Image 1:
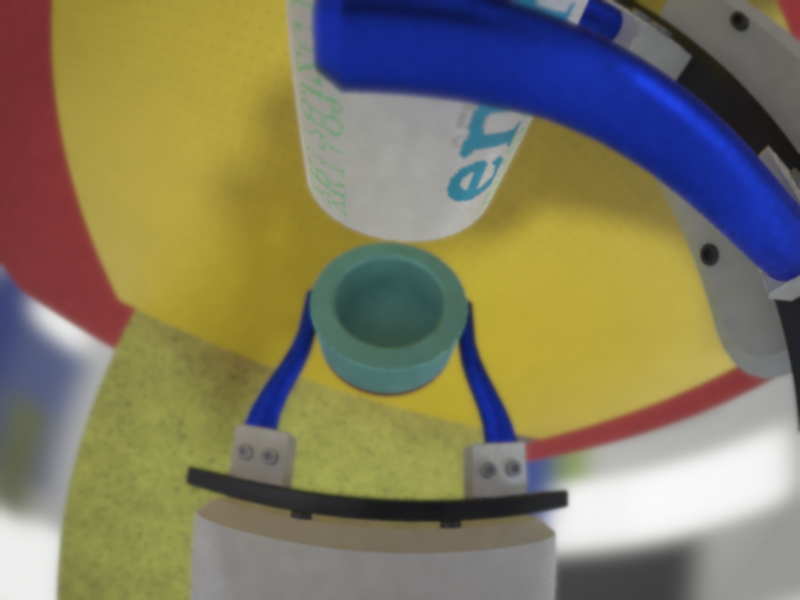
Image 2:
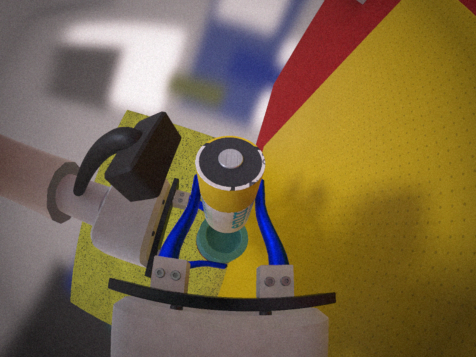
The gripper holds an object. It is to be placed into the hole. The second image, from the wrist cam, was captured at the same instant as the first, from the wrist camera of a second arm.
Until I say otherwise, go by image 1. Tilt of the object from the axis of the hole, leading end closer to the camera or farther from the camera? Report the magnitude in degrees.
13° farther
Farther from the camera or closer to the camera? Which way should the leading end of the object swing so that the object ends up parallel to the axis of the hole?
closer
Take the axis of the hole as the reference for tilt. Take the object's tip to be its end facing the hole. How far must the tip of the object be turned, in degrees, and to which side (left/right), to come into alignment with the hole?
3 degrees, right
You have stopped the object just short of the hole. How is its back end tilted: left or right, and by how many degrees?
Right, 3°
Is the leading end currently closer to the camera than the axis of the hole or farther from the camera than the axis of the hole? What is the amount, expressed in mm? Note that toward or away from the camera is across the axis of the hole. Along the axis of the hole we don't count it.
12 mm closer
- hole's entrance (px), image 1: (389, 296)
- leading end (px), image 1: (401, 165)
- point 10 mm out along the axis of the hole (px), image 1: (390, 276)
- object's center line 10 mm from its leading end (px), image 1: (408, 120)
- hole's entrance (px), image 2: (224, 235)
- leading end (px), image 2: (226, 211)
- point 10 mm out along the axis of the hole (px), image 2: (226, 232)
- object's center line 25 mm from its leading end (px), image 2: (228, 196)
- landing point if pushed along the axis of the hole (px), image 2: (212, 233)
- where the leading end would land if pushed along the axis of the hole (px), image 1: (389, 327)
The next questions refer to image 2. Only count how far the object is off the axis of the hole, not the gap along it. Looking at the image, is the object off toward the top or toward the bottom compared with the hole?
It's off toward the top of the image.
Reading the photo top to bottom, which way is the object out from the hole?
Toward the top
